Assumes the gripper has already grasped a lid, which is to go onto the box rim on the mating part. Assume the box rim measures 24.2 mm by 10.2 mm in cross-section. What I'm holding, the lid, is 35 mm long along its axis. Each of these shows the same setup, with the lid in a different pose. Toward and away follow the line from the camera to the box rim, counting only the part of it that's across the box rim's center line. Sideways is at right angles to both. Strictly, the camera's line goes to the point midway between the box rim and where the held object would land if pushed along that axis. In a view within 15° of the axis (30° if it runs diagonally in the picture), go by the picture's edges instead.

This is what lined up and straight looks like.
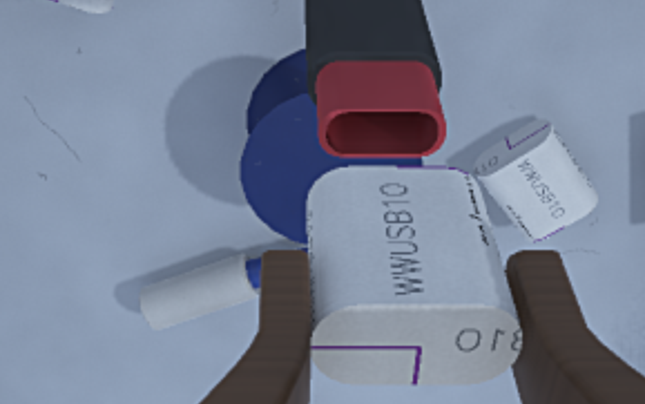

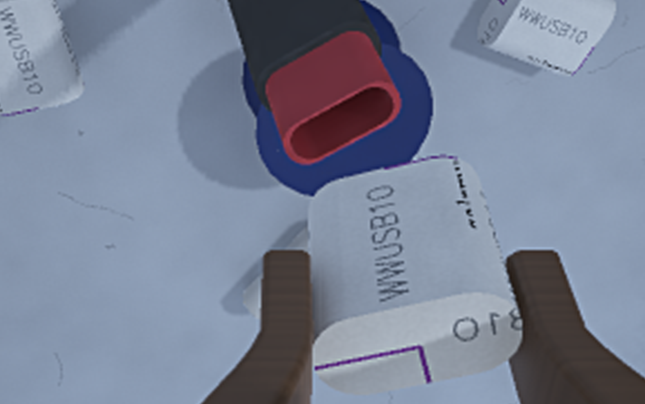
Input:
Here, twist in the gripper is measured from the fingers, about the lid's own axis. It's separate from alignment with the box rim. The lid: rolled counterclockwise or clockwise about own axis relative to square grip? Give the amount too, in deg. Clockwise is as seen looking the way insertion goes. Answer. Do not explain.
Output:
Counterclockwise, 16°

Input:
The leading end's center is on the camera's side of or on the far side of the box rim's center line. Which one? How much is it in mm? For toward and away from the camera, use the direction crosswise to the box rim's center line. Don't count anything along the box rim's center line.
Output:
Camera's side, 1.3 mm

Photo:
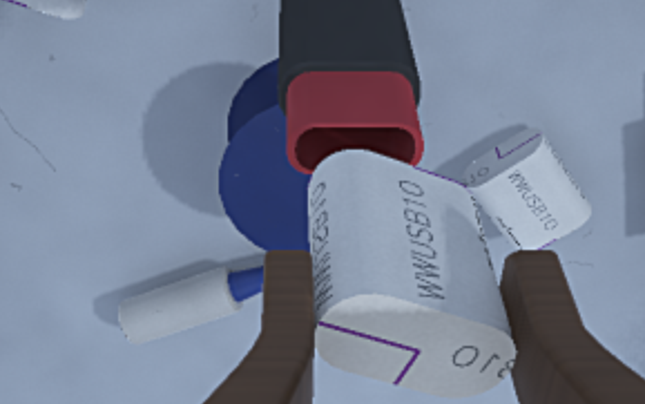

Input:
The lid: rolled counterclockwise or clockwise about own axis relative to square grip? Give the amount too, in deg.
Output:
Clockwise, 22°

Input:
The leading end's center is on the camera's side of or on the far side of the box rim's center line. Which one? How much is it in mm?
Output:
Far side, 3.4 mm

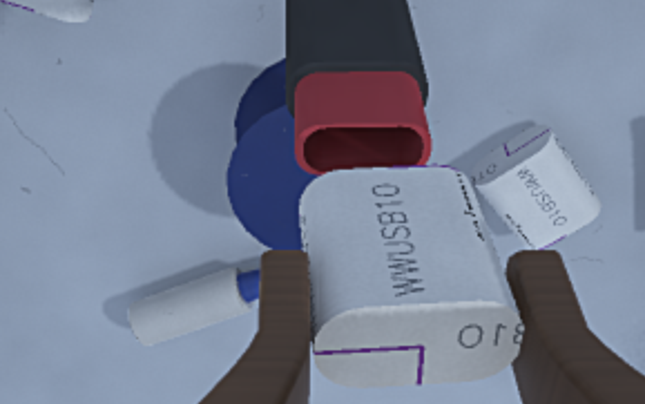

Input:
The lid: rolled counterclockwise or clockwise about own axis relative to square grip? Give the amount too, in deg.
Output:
Counterclockwise, 2°

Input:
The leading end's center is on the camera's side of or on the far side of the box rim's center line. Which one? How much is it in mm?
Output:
Far side, 3.7 mm

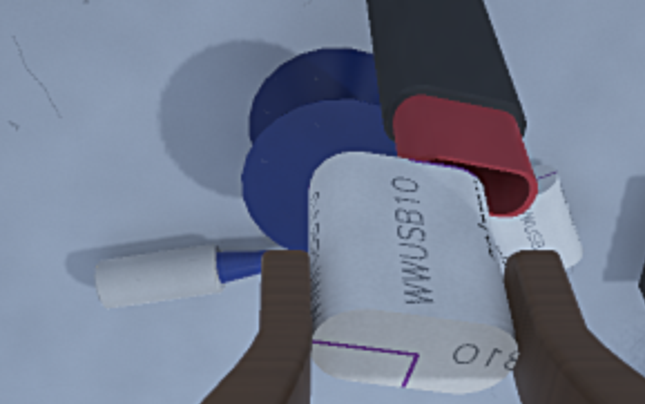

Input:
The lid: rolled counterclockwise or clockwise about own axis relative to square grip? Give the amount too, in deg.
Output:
Clockwise, 10°

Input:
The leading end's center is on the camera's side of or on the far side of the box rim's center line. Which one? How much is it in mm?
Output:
Camera's side, 6.6 mm

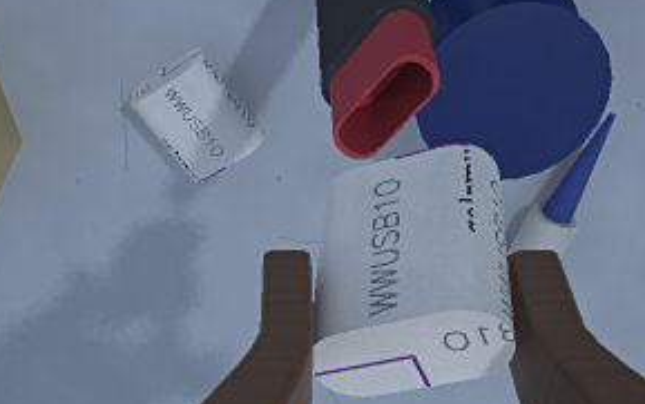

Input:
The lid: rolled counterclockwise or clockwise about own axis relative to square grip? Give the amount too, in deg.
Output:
Counterclockwise, 24°

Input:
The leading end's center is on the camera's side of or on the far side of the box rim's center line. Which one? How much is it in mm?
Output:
Far side, 1.9 mm

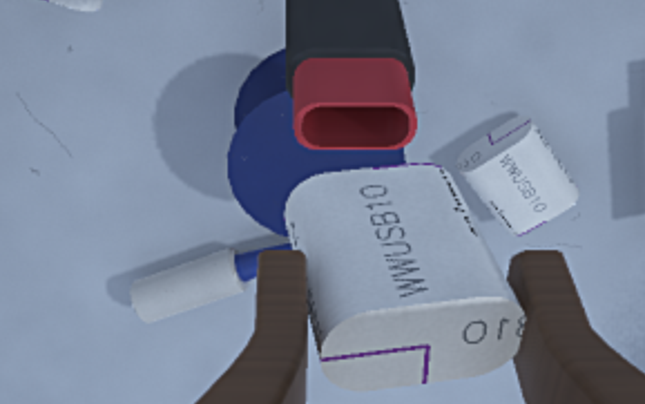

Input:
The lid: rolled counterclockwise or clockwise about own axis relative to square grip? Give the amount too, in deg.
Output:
Counterclockwise, 2°

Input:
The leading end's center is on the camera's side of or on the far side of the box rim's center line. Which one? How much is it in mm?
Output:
Camera's side, 2.0 mm
